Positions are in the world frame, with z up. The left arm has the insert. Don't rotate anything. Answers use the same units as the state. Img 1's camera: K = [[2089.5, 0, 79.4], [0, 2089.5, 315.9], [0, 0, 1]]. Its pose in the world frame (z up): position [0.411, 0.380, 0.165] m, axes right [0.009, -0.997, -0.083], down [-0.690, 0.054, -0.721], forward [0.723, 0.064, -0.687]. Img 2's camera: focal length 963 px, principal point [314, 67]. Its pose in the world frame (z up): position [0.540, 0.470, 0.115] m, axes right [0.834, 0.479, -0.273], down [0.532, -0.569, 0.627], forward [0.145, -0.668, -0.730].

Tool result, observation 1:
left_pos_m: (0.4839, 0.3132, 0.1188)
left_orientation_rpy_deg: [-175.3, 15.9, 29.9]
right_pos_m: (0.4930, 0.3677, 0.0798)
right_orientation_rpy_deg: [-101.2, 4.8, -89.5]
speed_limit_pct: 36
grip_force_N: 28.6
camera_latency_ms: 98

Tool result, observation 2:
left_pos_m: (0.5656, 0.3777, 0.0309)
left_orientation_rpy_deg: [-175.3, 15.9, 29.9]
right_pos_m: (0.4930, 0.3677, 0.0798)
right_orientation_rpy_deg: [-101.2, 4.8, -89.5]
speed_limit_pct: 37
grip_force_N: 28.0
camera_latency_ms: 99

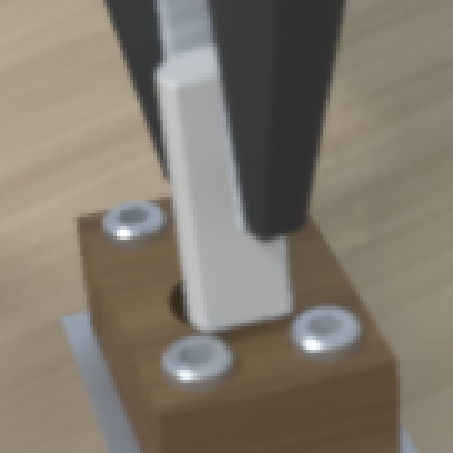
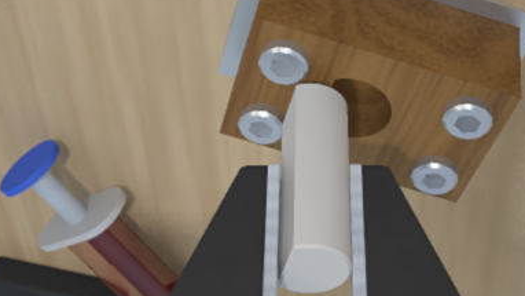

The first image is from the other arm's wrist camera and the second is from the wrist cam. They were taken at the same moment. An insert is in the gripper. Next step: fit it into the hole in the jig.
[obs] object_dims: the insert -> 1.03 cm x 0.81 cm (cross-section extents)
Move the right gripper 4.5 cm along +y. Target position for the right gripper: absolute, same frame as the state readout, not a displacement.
(0.4930, 0.4127, 0.0798)
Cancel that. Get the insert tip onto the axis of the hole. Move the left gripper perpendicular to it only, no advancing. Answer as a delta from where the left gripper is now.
(0.0054, 0.0015, -0.0008)
